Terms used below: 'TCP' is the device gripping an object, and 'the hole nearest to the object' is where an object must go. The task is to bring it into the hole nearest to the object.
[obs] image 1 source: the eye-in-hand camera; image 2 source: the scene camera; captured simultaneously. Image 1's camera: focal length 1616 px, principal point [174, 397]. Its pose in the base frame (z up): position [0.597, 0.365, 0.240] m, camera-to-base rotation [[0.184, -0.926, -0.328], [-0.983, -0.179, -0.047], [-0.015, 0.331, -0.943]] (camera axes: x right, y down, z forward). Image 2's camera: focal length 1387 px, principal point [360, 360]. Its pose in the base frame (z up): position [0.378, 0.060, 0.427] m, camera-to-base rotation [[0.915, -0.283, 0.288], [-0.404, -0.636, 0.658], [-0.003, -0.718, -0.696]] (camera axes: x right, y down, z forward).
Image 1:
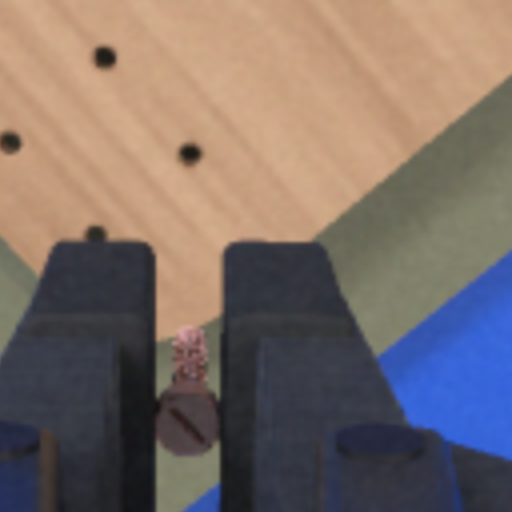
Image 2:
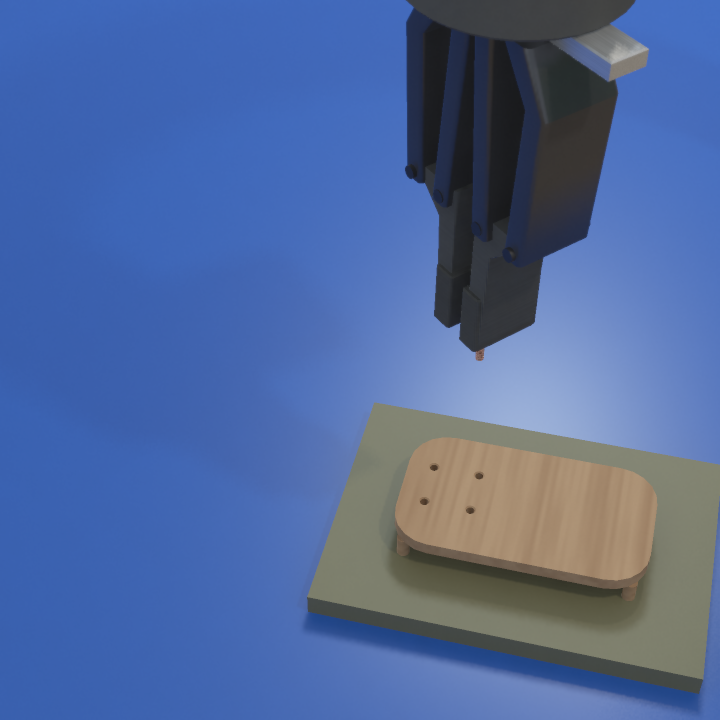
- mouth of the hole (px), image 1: [190, 156]
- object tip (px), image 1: [190, 340]
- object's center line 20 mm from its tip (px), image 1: [187, 414]
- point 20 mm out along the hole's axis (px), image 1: [189, 184]
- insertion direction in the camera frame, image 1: [0.02, -0.33, 0.94]
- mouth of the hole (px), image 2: [470, 509]
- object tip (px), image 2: [479, 358]
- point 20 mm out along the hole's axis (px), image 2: [473, 475]
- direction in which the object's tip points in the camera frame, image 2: [0.02, 0.72, 0.70]
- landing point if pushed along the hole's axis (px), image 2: [467, 512]
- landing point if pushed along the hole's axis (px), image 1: [194, 168]
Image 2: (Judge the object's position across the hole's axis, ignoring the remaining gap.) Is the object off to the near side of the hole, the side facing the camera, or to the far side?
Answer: near
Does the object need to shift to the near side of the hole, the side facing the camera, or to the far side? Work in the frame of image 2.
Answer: far
